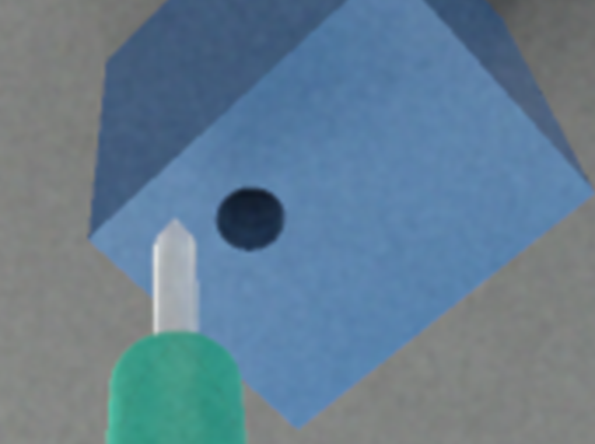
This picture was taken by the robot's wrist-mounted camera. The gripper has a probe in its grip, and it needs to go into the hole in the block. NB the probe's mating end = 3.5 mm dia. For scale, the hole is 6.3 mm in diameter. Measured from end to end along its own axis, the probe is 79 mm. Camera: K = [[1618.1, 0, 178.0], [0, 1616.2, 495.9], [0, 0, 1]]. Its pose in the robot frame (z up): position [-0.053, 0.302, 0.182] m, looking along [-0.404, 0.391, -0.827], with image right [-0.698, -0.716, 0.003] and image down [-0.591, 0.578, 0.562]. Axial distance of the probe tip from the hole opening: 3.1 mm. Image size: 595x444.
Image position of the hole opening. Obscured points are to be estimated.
(250, 219)
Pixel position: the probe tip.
(174, 221)
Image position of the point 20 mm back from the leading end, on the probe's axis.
(175, 330)
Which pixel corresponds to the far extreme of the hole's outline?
(251, 251)
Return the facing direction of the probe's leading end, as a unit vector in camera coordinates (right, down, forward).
[-0.01, -0.56, 0.83]
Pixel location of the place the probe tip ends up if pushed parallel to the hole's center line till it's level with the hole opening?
(174, 206)
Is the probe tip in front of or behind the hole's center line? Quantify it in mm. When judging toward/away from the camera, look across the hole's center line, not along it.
1.6 mm in front
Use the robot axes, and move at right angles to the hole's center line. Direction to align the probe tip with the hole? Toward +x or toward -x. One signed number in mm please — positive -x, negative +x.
5.6
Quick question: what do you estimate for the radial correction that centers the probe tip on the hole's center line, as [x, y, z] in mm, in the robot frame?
[-5.6, -4.0, 0.0]
